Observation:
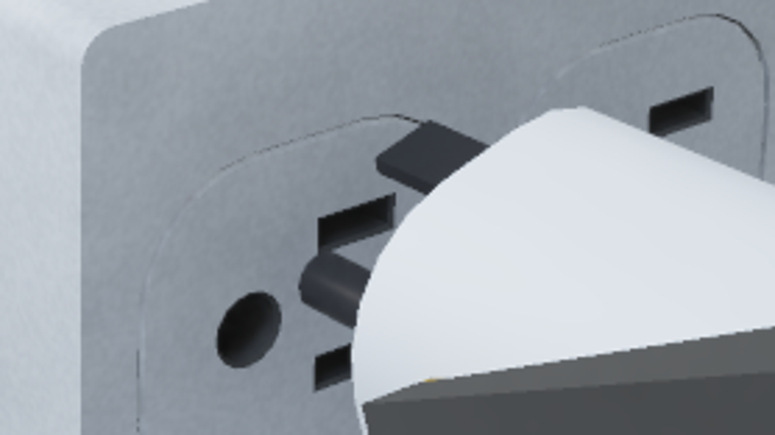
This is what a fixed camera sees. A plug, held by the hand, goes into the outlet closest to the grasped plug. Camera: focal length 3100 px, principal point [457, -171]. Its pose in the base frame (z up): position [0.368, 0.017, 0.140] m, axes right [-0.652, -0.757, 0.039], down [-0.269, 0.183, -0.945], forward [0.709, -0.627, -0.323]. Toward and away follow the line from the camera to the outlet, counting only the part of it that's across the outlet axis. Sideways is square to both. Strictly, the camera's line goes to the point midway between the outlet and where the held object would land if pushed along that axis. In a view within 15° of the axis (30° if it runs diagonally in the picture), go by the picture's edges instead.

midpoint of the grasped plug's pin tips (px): [369, 239]
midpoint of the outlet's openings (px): [306, 309]
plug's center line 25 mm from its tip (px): [592, 348]
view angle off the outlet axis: 46.4°
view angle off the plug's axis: 48.9°
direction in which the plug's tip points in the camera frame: [-0.70, -0.24, 0.68]
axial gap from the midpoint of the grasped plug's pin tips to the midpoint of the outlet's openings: 3.9 mm
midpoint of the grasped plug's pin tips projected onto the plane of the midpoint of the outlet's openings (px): [338, 222]
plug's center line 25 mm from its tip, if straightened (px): [578, 359]
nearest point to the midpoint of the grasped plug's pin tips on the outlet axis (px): [336, 328]
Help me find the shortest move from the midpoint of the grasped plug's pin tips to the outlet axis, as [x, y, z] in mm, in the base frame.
[0.0, 3.2, -7.0]
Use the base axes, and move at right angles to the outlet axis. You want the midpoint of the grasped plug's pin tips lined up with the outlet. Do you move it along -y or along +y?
+y
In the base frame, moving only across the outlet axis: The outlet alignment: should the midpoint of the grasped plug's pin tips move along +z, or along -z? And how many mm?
-z, 7.0 mm
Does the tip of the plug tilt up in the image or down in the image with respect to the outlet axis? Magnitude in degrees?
down, 2.9°
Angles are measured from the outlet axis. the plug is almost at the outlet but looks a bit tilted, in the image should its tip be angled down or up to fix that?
its tip should be angled up.
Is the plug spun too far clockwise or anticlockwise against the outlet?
anticlockwise
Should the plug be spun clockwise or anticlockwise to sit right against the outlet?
clockwise
